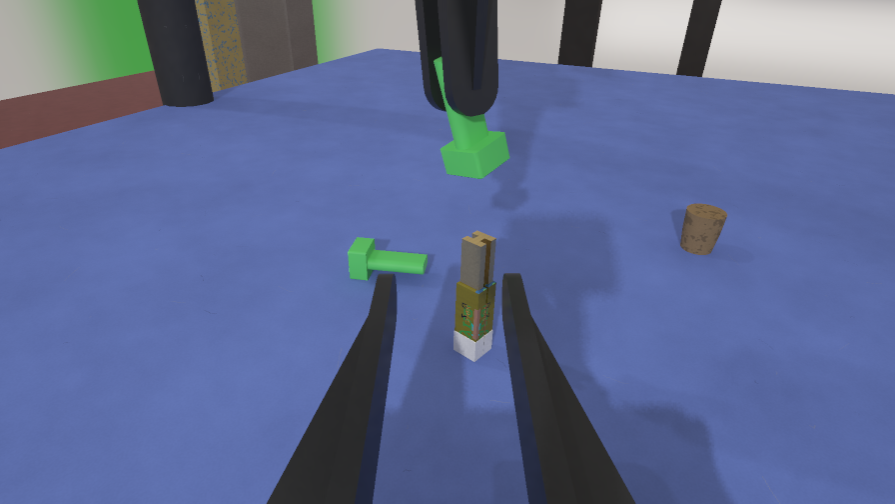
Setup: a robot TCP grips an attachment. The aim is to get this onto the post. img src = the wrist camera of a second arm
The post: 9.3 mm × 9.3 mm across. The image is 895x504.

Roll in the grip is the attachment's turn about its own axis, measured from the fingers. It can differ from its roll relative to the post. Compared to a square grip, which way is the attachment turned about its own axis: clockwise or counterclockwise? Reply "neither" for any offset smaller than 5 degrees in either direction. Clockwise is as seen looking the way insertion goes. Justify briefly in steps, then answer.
Across its leading end, its midline runs from (460, 163) to (496, 168)
Square in the fingers, that would run from (464, 161) to (493, 170)
So it's rolled about 13° counterclockwise
Answer: counterclockwise

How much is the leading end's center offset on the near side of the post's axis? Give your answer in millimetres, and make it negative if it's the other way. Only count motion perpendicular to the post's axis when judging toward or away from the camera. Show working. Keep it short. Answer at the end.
Leading end at (478, 166), post at (479, 238)
Gap along the axis ≈ 28.6 mm
Pushed straight on, it lands at (474, 237)
Its miss has a component of 0.6 px to the far side
Scale that way ≈ 1.24 px/mm
Offset = 0.6 / 1.24 = 0.5 mm
Answer: -0.5

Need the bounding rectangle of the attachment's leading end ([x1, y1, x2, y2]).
[445, 153, 511, 179]

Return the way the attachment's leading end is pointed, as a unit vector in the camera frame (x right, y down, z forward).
[0.25, 0.82, 0.52]

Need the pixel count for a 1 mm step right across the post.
2.6

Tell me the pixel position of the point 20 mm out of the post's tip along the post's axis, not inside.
(482, 189)
